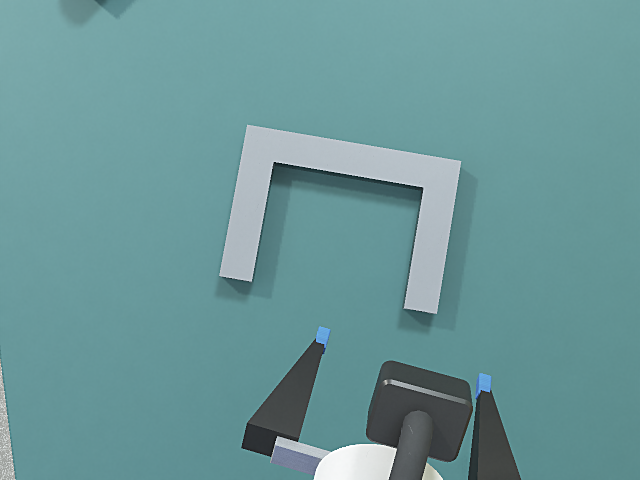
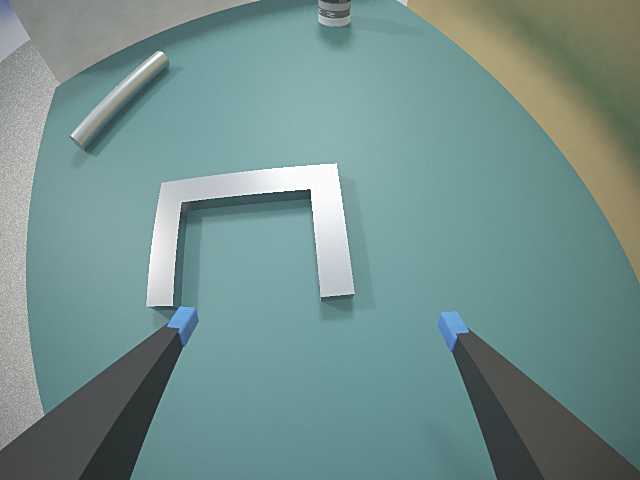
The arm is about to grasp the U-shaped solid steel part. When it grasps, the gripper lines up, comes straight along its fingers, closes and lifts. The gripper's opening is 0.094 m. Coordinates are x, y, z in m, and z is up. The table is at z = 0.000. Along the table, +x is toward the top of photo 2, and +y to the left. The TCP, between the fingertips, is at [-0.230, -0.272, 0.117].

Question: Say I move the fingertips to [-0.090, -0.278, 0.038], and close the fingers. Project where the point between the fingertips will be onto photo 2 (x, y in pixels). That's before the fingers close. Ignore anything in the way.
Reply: [326, 155]

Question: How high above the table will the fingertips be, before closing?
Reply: 0.038 m

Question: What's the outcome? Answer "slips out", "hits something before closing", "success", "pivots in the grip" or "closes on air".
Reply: closes on air
